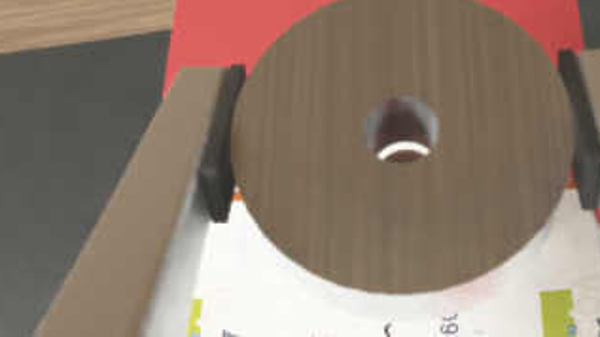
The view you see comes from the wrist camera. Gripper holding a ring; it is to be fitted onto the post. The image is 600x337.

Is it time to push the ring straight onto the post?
Yes. It's lined up and straight, so push it straight on.
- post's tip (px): (405, 174)
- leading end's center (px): (405, 172)
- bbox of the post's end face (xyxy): [381, 152, 430, 196]
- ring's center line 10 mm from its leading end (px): (402, 141)
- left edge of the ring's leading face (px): (250, 183)
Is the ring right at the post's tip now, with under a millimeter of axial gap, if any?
yes
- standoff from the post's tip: 0.4 mm
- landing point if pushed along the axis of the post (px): (405, 173)
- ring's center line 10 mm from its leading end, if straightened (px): (402, 140)
